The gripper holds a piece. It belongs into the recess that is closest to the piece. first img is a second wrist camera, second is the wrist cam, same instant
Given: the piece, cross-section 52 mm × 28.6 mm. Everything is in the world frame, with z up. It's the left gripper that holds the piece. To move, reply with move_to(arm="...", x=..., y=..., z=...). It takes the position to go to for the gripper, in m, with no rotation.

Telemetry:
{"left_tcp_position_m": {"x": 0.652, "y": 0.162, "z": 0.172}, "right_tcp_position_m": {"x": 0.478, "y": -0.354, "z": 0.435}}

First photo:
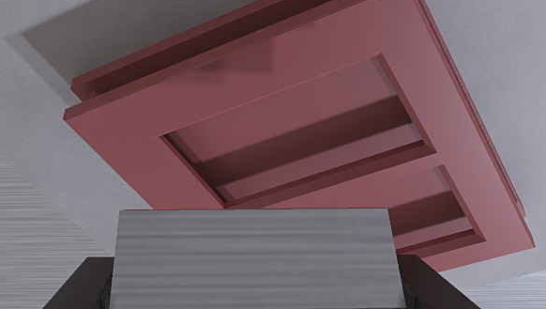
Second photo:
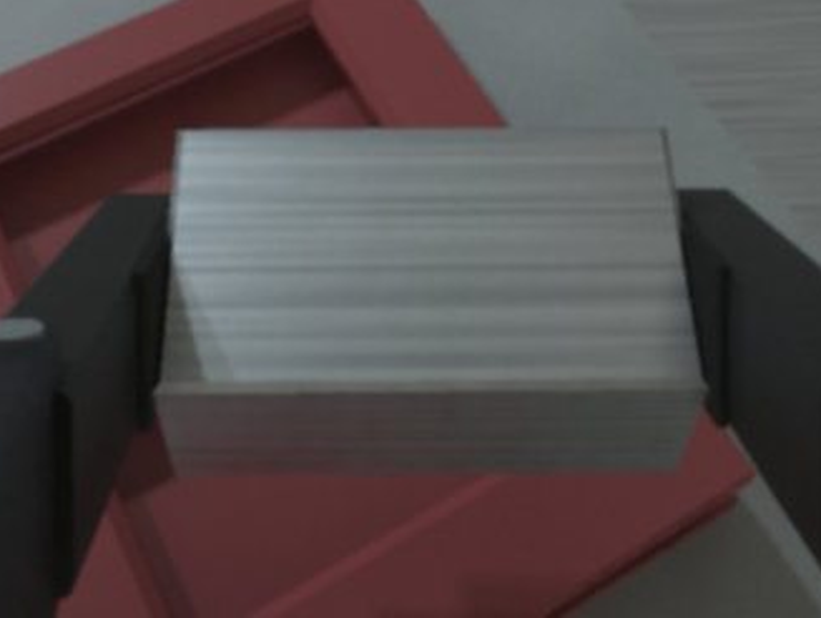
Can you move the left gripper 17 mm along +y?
move_to(arm="left", x=0.652, y=0.179, z=0.172)
